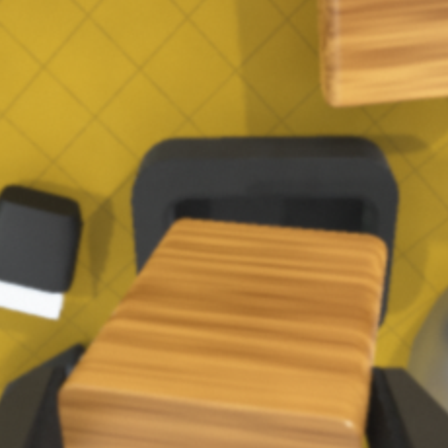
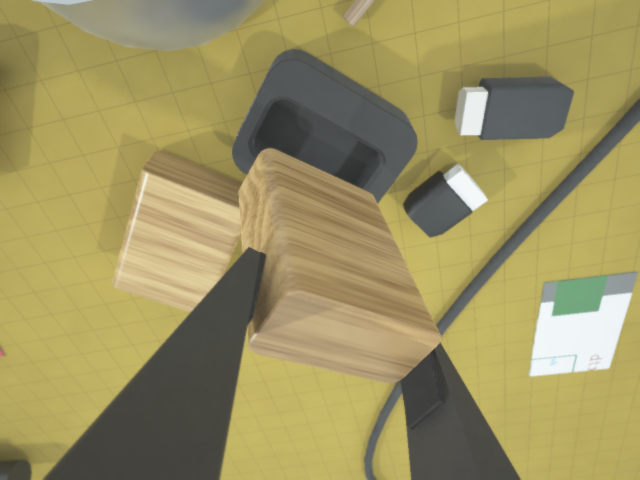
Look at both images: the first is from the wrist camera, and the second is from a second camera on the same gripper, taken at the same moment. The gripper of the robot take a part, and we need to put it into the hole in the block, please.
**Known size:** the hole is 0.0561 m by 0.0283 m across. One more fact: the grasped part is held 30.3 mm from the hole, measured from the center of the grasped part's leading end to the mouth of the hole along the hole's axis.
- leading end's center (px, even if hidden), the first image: (274, 274)
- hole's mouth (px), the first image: (269, 248)
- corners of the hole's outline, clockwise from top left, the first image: (167, 201), (373, 199), (365, 293), (173, 294)
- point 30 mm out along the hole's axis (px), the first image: (272, 297)
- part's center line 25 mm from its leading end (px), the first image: (256, 323)
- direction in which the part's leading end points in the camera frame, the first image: [0.22, -0.56, 0.80]
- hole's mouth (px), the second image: (317, 154)
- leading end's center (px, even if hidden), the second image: (308, 196)
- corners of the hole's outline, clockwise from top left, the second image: (276, 95), (386, 157), (353, 204), (248, 150)
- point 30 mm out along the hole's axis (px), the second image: (317, 184)
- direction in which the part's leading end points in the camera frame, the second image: [-0.17, -0.62, 0.76]
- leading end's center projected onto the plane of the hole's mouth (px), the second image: (309, 165)
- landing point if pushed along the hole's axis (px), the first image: (271, 227)
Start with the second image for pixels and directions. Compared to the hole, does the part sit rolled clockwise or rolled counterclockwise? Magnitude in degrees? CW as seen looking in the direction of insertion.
1° clockwise
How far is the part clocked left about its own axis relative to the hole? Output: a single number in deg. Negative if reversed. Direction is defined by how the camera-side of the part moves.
-1
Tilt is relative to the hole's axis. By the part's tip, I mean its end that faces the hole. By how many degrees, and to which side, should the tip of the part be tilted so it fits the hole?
10° to the right
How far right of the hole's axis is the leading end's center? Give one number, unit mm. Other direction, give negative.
-3
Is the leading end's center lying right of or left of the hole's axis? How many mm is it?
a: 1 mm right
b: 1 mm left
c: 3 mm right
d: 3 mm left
d
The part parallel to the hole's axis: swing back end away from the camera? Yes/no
no
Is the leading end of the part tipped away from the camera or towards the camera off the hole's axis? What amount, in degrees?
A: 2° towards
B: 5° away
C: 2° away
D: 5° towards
D
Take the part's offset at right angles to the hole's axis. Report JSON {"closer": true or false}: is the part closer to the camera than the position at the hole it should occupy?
{"closer": false}
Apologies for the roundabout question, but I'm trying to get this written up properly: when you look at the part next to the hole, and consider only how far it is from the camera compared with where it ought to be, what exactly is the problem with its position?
It's too far from the camera
